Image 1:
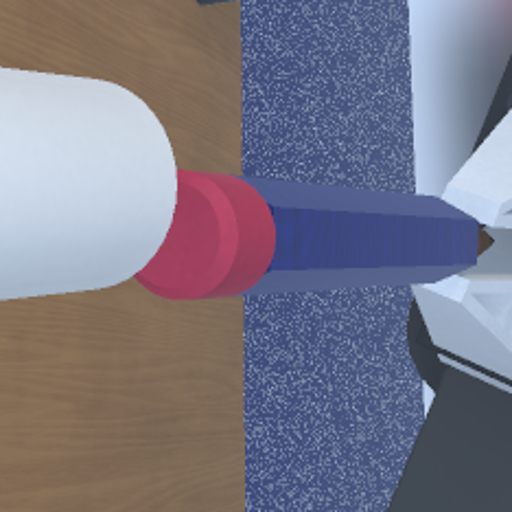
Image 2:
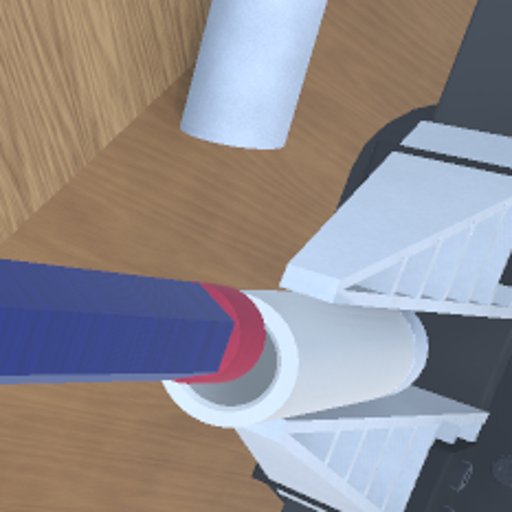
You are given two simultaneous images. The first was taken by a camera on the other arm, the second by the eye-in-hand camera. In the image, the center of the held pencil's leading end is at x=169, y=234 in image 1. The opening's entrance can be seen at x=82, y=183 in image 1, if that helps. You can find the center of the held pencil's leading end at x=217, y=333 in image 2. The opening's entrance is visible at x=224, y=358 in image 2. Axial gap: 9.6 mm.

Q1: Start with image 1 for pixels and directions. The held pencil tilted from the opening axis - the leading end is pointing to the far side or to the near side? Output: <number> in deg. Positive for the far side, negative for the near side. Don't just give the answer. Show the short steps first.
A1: Leading end at x=169, y=234
50 mm back along its center line: x=393, y=238
If it were straight, that would be at x=399, y=221
The difference has a component of 7.3 px to the far side
At about 9.18 px/mm, that's 7.3 / 9.18 = 0.8 mm
Its tail end leans asin(0.8 / 50) = 1° that way, so its leading end points to the near side
Answer: -1
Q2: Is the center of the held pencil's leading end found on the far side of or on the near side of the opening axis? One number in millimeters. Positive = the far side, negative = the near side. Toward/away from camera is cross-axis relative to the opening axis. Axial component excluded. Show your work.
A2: Image 1: leading end at x=169, y=234, opening at x=82, y=183
Image 2: leading end at x=217, y=333, opening at x=224, y=358
Let g be the gap along the axis, d the offset away from image 1's camera, and s the offset downward in image 1
s ≈ 4.2 mm
In image 1 it looks 7.1 mm out along the axis: 0.57 g - 0.82 d + 0.04 s = 7.1
In image 2 it looks 0.3 mm out along the axis: 0.38 g + 0.8 d - 0.46 s = 0.3
Solving: g = 9.6 mm, d = -1.8 mm
Answer: -1.8
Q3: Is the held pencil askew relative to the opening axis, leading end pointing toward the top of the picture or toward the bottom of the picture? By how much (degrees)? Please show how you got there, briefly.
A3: Leading end at x=169, y=234
50 mm back along its center line: x=393, y=238
If it were straight, that would be at x=399, y=221
The difference has a component of 17.6 px toward the bottom of the picture
At about 8.73 px/mm, that's 17.6 / 8.73 = 2.0 mm
Its tail end leans asin(2.0 / 50) = 2° that way, so its leading end points toward the top of the picture
Answer: 2° up
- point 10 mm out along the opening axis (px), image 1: x=152, y=184
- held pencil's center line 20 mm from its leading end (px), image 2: x=130, y=329
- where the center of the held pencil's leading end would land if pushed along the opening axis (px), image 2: x=251, y=331
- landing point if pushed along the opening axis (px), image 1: x=103, y=238
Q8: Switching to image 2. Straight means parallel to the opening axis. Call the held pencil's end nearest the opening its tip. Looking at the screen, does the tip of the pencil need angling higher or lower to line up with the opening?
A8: Higher
